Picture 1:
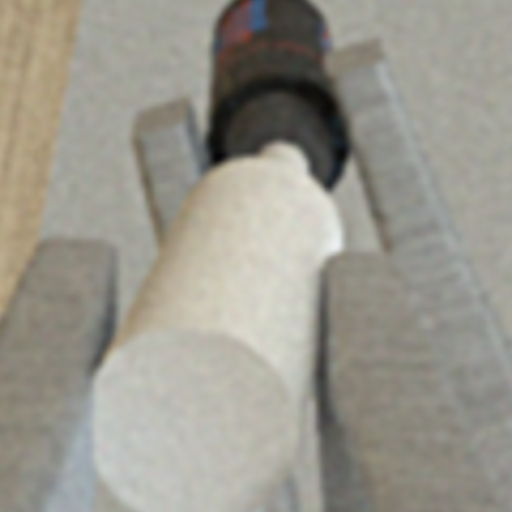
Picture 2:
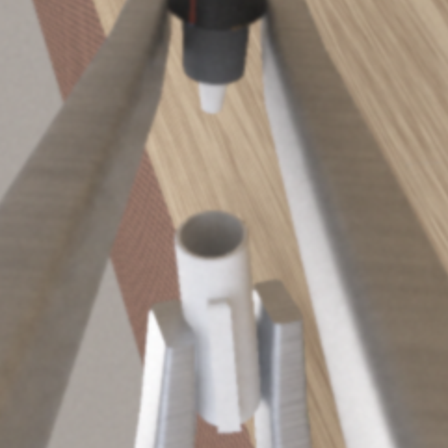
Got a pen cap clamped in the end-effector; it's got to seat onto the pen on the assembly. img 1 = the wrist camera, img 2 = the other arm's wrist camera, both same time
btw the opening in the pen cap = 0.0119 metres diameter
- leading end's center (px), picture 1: [258, 236]
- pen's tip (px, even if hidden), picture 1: [281, 189]
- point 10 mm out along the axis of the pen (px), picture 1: [283, 217]
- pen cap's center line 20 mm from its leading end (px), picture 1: [229, 318]
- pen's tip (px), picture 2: [211, 107]
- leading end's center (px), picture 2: [211, 233]
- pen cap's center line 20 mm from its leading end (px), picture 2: [219, 317]
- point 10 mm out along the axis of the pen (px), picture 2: [209, 158]
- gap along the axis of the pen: 2.97 cm
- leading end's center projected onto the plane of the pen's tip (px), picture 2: [218, 93]
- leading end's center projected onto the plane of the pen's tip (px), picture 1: [256, 149]
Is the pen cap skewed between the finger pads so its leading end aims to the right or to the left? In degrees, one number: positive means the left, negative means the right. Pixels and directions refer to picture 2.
+6
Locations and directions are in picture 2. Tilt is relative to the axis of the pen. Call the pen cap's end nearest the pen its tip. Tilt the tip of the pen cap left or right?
Right
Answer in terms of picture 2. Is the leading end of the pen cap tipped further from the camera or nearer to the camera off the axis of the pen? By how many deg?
nearer, 1 degree
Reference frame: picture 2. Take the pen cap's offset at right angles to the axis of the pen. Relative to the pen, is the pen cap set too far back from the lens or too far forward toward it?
Too far back from the lens, 4.6 mm.
